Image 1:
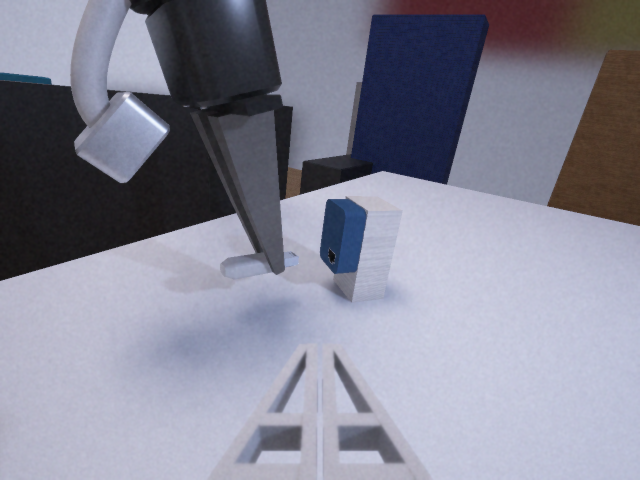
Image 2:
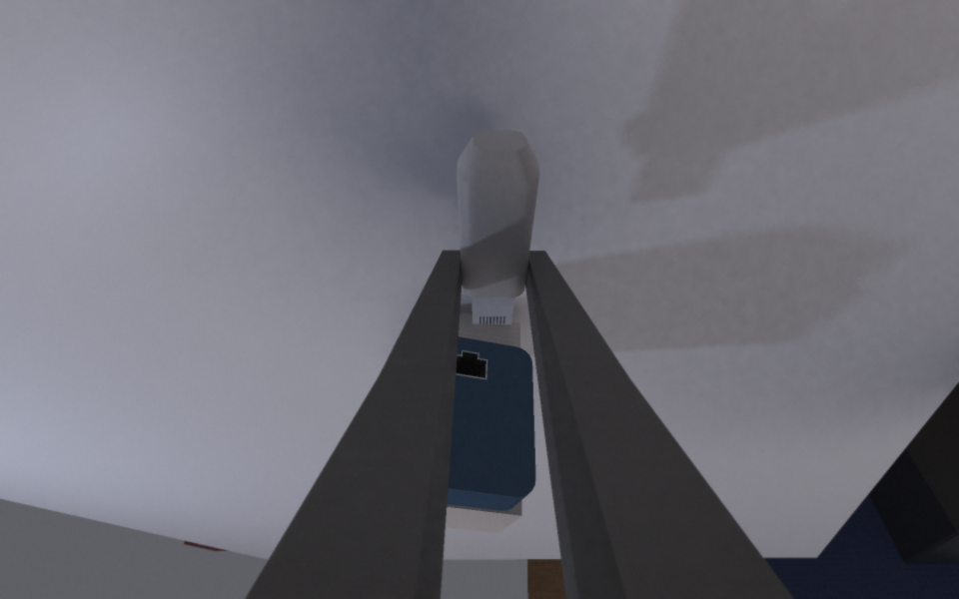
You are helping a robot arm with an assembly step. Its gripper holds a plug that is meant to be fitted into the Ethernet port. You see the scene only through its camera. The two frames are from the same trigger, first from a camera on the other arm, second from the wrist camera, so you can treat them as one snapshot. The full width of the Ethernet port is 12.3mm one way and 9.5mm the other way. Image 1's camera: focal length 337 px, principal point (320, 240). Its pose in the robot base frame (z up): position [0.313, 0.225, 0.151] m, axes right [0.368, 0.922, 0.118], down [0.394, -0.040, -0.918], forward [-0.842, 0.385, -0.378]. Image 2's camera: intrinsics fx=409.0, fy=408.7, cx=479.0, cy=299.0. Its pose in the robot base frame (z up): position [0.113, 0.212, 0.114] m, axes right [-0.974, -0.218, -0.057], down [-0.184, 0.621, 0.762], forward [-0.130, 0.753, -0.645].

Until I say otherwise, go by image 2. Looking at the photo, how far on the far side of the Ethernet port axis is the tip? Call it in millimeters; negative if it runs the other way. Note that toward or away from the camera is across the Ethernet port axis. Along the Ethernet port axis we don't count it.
0
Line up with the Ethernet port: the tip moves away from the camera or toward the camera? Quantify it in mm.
0 mm
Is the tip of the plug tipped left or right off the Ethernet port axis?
right
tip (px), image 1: (294, 257)
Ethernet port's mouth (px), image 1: (331, 255)
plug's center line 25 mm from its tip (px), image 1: (265, 262)
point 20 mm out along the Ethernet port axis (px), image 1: (308, 257)
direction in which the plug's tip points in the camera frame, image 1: [0.82, -0.12, 0.56]
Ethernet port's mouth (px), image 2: (469, 366)
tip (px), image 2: (491, 315)
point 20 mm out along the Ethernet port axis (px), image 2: (481, 335)
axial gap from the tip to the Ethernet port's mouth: 31 mm
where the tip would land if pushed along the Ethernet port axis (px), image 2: (471, 366)
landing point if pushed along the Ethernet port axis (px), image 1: (331, 255)
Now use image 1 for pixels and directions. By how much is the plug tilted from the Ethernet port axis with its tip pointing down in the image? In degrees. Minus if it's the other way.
-5
